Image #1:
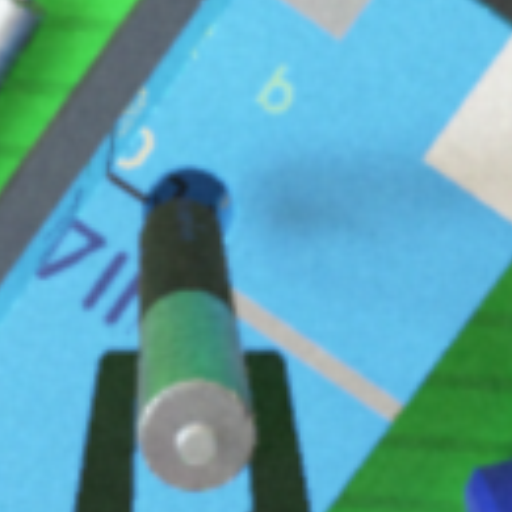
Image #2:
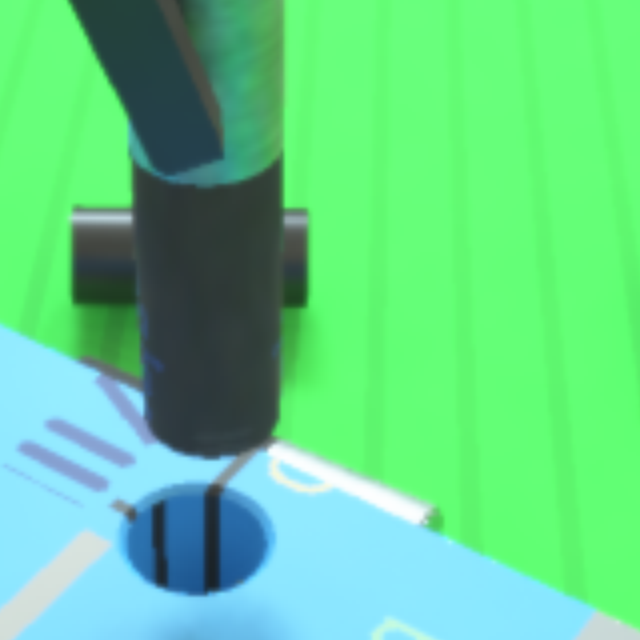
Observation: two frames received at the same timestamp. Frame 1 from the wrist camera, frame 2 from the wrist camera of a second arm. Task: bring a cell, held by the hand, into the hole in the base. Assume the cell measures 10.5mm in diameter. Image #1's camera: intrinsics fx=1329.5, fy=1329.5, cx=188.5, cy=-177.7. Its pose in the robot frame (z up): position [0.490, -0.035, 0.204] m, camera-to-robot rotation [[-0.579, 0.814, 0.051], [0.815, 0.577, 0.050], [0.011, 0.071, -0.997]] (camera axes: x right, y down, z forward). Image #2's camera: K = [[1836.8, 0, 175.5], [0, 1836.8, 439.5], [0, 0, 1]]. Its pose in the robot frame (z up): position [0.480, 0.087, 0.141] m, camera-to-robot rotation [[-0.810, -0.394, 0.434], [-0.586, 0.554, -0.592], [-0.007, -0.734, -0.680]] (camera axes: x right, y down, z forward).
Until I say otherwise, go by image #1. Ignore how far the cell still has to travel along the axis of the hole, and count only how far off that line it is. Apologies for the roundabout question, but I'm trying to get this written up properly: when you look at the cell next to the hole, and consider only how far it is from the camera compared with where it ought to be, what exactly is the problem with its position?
It's too close to the camera
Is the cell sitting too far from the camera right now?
No
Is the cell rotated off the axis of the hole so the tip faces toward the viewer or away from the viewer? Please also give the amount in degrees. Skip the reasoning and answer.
toward, 1°
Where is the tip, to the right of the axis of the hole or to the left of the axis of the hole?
left
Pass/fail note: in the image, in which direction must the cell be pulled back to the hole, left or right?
Right
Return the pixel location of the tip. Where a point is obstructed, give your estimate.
[181, 238]
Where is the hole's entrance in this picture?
[191, 212]
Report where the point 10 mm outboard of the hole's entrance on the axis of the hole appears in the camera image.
[192, 242]
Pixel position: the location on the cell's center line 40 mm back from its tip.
[195, 415]
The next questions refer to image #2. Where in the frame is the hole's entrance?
[196, 537]
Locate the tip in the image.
[212, 414]
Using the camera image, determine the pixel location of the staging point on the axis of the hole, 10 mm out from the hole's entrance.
[196, 446]
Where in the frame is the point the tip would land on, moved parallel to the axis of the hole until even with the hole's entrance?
[211, 525]
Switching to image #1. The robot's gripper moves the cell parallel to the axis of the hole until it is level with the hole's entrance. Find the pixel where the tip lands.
[180, 203]
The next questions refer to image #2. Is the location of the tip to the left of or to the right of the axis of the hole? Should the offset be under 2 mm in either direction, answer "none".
none
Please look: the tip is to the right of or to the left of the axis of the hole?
right
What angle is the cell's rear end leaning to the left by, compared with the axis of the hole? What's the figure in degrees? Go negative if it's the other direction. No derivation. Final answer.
1
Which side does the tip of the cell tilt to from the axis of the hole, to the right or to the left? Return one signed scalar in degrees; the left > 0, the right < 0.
-1
